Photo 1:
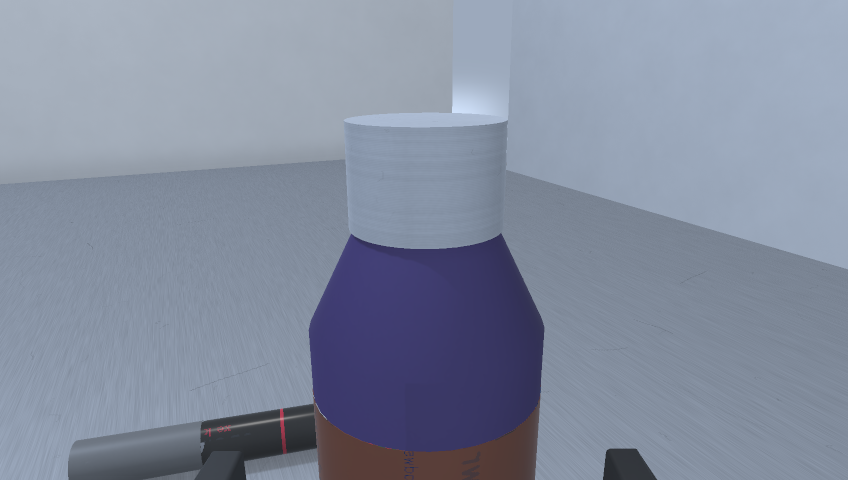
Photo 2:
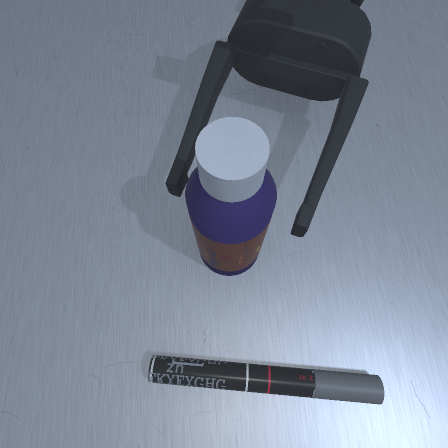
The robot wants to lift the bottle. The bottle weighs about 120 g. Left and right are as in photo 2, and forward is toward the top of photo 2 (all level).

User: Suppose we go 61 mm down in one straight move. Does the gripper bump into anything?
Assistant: Yes.
